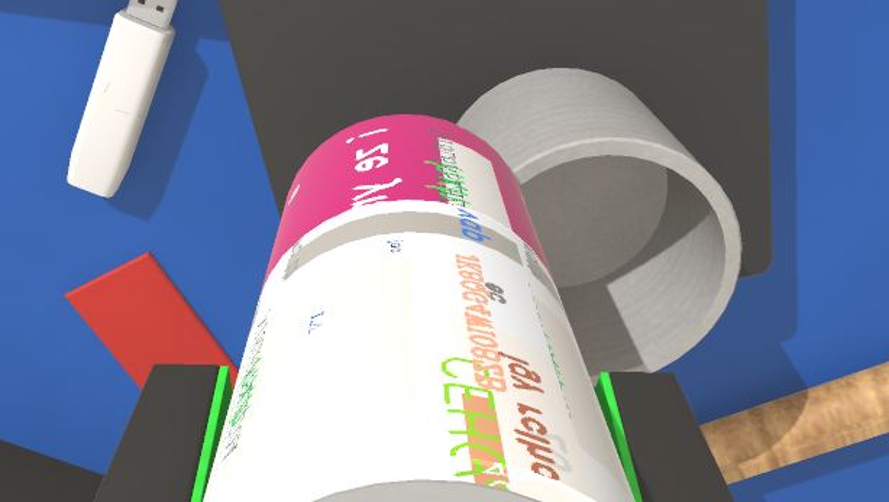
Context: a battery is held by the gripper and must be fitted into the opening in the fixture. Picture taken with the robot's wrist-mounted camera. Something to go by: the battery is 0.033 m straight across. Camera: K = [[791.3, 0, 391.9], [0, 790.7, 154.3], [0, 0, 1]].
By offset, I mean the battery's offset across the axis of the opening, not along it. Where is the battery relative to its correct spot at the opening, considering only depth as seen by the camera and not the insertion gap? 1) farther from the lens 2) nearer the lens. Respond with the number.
2

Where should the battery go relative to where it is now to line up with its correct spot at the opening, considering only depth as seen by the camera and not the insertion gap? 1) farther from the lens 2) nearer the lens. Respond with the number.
1

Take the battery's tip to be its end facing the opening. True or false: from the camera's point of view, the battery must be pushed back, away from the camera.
True

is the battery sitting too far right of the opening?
no
